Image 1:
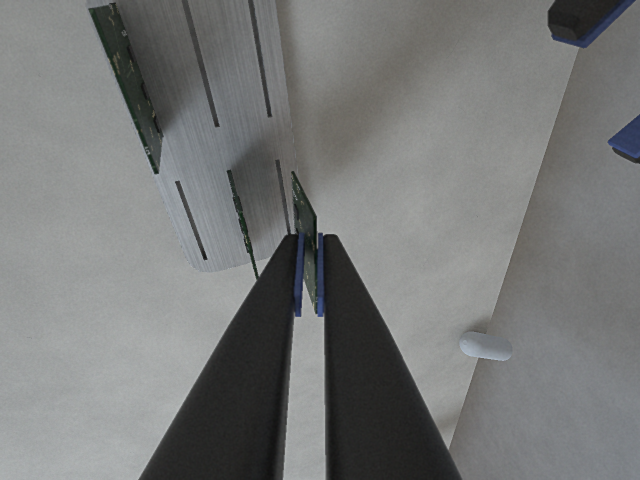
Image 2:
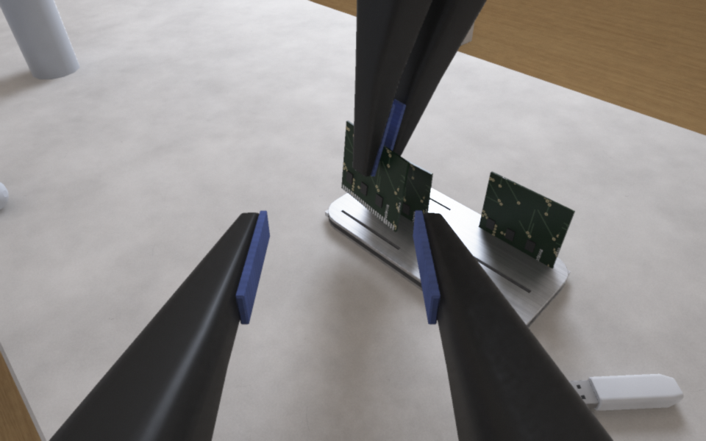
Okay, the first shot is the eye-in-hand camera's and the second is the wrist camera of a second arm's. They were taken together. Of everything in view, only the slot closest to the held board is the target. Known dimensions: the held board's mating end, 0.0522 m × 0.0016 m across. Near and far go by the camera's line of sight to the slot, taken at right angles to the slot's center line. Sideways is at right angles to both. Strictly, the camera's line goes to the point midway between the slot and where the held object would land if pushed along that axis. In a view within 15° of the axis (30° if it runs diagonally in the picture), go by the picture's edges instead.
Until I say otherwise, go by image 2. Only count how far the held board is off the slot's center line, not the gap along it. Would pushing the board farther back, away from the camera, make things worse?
No
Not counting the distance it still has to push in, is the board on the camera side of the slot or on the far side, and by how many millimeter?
On the camera side, 1.4 mm.
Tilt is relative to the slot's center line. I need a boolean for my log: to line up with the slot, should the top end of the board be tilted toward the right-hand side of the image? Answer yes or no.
no
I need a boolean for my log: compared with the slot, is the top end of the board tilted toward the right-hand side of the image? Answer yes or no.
yes
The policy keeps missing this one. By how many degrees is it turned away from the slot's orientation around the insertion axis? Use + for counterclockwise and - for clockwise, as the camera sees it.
-5°
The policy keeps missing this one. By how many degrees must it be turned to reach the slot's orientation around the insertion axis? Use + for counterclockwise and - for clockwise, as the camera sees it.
5°
